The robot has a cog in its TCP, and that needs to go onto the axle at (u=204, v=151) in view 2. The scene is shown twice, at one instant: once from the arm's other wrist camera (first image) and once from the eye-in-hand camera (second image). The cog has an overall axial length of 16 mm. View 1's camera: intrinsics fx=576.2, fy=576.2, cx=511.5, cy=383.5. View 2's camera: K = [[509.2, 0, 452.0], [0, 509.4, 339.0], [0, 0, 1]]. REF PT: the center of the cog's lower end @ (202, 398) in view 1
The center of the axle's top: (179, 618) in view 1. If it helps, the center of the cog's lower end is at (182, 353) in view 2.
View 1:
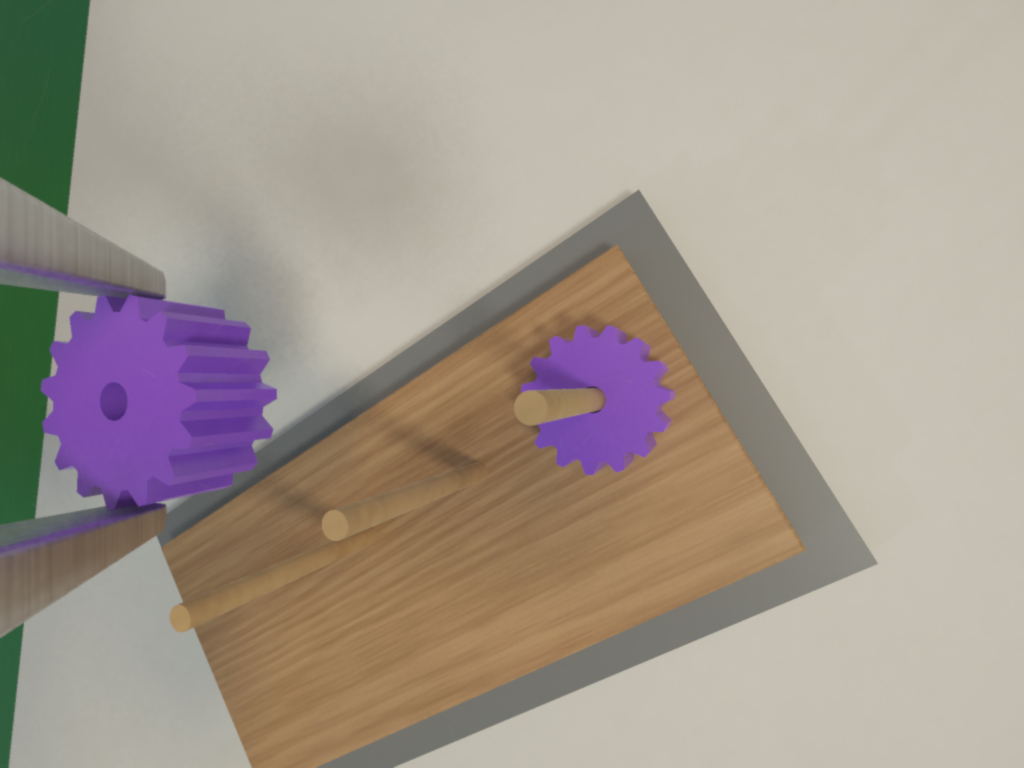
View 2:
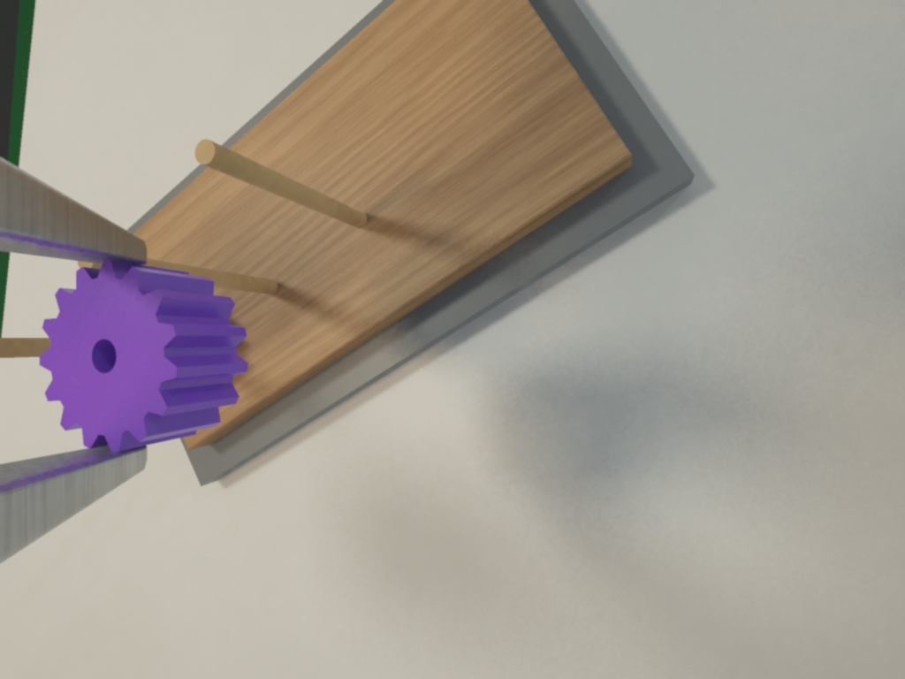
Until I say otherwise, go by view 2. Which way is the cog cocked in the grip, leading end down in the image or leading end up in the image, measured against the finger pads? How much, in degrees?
0°

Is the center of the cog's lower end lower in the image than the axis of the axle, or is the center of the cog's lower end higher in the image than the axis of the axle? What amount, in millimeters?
lower, 40.7 mm

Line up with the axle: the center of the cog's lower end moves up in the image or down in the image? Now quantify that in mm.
up, 40.7 mm

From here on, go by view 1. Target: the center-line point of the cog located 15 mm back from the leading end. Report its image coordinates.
(122, 401)

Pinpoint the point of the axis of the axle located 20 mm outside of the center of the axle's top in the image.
(64, 669)

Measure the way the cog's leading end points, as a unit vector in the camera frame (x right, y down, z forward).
[0.33, 0.00, 0.94]

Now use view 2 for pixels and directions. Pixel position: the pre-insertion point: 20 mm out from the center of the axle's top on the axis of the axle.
(107, 109)

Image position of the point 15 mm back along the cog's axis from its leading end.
(111, 355)

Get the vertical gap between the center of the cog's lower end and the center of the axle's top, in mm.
0.2 mm

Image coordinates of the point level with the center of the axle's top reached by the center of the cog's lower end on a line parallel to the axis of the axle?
(183, 353)

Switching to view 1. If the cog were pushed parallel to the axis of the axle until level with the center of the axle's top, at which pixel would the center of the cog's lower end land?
(203, 398)

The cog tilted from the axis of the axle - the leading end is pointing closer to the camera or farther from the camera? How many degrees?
0°

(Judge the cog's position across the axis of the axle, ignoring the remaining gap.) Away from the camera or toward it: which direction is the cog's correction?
Away from the camera.
